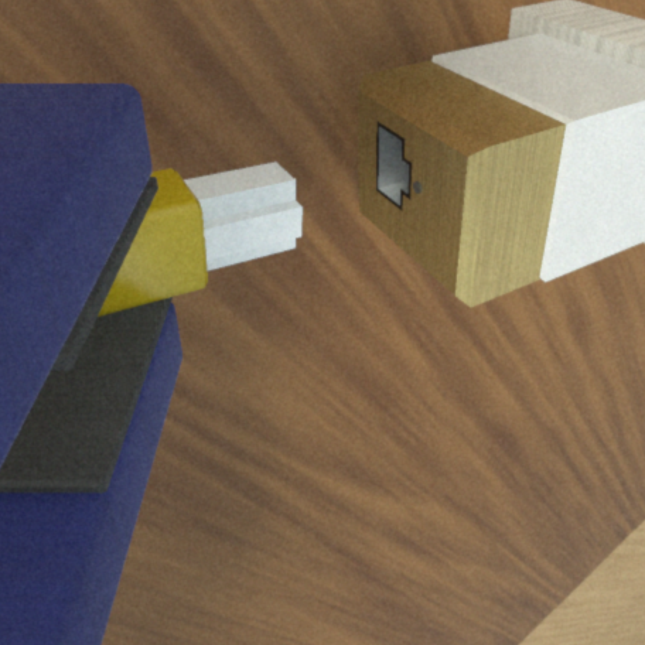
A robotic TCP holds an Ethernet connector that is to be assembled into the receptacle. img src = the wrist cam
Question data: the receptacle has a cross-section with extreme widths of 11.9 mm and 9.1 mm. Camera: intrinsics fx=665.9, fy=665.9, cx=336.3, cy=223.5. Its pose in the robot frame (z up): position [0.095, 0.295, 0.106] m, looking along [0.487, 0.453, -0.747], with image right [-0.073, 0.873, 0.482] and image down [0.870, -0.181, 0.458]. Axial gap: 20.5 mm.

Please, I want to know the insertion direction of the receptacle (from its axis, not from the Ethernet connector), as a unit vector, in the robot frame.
[-0.11, 0.99, 0.00]

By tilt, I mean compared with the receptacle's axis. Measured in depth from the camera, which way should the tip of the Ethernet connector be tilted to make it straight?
Toward the camera

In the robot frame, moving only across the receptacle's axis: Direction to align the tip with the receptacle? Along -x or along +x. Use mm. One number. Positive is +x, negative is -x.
0

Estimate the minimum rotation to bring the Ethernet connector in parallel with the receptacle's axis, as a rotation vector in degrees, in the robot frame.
[0, 0, 4]

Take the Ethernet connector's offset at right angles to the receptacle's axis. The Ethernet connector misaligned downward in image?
Yes

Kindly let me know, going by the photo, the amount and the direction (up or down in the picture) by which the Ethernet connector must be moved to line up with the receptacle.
Up, 1 mm

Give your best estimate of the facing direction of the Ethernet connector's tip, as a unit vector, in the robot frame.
[-0.05, 1.00, 0.00]

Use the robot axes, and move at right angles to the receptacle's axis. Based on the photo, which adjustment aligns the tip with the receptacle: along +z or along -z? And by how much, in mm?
-z, 3 mm

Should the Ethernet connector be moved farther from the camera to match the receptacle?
Yes

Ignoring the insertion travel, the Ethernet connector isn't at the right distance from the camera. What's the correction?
Move it farther from the camera.

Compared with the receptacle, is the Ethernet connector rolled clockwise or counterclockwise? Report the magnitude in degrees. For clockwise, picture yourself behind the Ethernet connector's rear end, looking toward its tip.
0 degrees
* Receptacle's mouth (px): (389, 166)
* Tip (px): (287, 204)
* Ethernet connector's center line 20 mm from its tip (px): (156, 234)
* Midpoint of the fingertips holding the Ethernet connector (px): (86, 236)
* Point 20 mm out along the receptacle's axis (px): (281, 196)
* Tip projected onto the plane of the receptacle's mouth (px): (400, 172)
